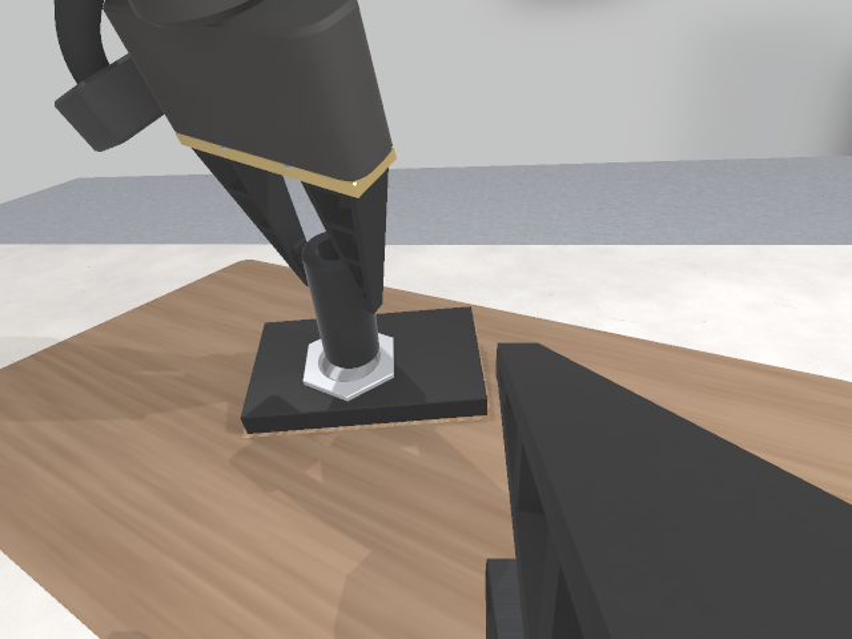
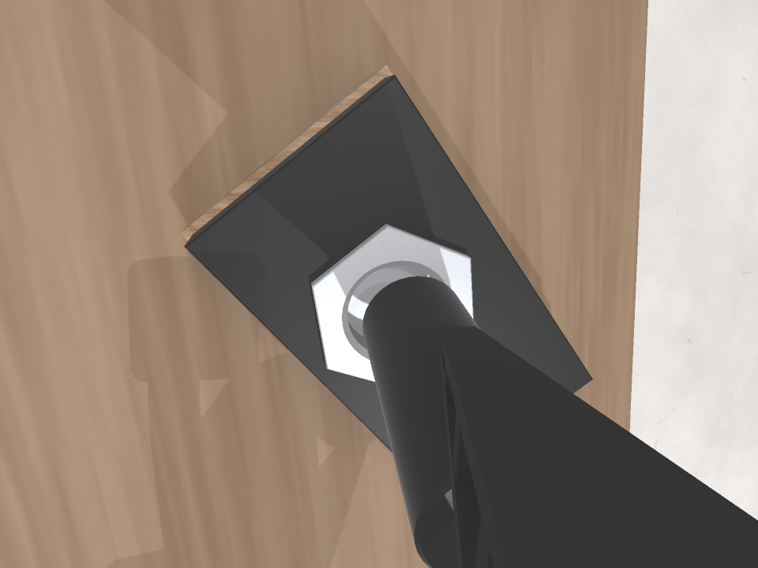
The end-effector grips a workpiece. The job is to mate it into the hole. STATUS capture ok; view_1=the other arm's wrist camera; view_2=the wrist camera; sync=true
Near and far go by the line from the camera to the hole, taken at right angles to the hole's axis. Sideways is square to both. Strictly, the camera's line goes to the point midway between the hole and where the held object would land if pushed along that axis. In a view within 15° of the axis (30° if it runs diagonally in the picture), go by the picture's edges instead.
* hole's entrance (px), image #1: (349, 358)
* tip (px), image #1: (351, 347)
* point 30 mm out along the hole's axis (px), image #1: (340, 318)
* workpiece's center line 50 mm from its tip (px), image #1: (339, 279)
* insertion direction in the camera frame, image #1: [0.06, 0.74, 0.67]
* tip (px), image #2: (413, 323)
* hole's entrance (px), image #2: (398, 314)
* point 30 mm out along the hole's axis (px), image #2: (425, 363)
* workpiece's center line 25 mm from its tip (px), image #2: (435, 371)
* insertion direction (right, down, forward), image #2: [-0.19, -0.35, 0.92]
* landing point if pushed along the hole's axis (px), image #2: (408, 314)
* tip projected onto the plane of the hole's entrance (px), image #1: (353, 354)
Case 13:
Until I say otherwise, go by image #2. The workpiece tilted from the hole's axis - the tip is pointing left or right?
right
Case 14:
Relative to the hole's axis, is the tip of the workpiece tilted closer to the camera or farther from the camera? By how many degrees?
closer, 3 degrees
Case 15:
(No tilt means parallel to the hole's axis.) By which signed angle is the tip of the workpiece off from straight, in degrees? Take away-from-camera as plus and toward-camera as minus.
-3°
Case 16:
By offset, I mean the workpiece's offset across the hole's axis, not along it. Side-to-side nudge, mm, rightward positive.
-2.7 mm
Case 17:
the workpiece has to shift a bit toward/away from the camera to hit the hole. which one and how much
toward, 1.7 mm
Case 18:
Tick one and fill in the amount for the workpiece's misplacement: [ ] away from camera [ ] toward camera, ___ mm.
Away from camera, 1.7 mm
